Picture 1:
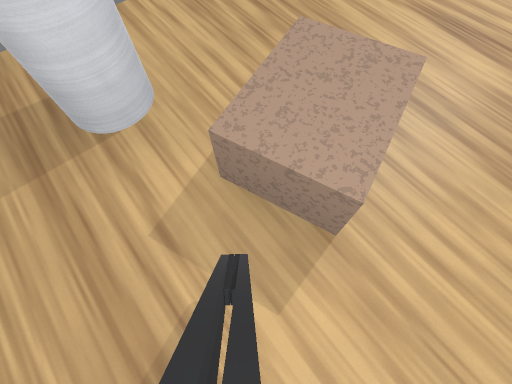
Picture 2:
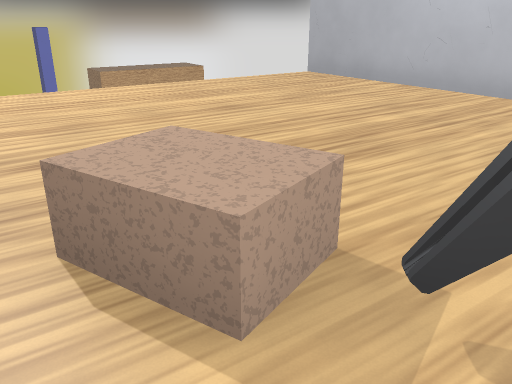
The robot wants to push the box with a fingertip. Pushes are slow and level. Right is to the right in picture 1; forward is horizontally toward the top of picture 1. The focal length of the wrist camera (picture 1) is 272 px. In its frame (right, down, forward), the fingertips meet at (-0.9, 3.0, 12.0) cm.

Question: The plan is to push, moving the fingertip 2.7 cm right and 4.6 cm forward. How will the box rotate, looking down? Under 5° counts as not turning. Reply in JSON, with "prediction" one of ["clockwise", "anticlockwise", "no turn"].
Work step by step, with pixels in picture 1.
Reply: The push goes from (235, 260) to (289, 169).
In picture 1, it goes mostly up.
The center of mass is at (317, 120). Projected to the push's height, it's at (316, 124).
The push's line passes through the center of mass.
Pushing up, through the center of mass, slides it with almost no turn.
Answer: {"prediction": "no turn"}
